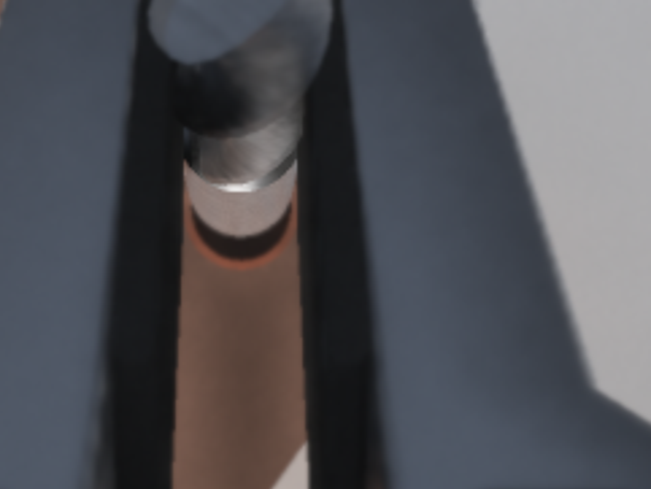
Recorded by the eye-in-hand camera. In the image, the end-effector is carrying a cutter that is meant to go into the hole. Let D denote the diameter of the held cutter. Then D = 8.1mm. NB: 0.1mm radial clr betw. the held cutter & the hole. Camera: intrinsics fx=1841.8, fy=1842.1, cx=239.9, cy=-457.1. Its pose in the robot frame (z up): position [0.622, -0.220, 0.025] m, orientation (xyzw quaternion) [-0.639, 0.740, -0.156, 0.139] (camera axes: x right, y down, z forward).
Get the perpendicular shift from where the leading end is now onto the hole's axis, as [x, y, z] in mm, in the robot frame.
[-0.8, 0.1, 0.0]
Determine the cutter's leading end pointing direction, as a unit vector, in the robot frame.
[-0.02, 0.01, -1.00]
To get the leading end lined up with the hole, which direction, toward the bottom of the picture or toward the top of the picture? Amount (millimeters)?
down, 1 mm
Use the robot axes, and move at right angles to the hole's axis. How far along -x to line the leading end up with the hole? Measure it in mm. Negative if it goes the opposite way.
1
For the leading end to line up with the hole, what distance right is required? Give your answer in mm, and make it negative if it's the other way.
0
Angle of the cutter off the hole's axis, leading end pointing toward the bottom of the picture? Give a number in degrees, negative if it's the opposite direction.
1
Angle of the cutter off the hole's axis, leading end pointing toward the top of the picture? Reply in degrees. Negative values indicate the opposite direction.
-1
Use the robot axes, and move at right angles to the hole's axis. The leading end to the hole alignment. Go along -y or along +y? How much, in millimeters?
0 mm
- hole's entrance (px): (241, 206)
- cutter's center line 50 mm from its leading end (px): (240, 68)
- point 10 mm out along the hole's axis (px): (240, 196)
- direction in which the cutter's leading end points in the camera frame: [0.00, 0.43, 0.90]
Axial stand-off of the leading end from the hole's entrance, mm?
Can't tell exactly from nearly end-on: about 3 to 21 mm. A side view would settle it.
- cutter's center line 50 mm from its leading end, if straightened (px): (234, 89)
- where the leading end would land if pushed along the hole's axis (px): (241, 196)
